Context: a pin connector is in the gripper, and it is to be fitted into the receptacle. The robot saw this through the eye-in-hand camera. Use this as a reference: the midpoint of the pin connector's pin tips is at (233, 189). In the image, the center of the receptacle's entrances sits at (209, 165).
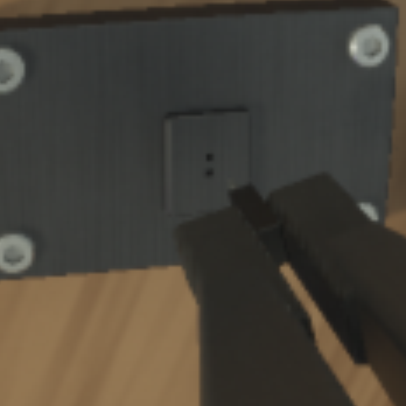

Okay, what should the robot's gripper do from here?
Twist the pin connector 16 degrees clockwise, as seen from its tail end. Shift the pin connector 1.1 mm to the left. Then push it straight in.
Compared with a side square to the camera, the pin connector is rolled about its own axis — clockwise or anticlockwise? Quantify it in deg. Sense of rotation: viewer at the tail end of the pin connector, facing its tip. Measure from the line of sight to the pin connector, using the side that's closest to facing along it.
Unclear from this view: somewhere between 30 degrees clockwise and 10 degrees anticlockwise. I'd look again from closer, or from another side.
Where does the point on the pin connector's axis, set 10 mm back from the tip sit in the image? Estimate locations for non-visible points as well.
(252, 217)
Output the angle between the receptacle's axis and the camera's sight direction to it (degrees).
25
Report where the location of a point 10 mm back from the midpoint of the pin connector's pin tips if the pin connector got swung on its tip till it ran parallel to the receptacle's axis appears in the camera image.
(252, 217)
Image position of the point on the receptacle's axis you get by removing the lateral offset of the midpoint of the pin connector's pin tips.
(225, 189)
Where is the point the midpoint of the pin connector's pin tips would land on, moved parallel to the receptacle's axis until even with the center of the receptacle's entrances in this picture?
(216, 165)
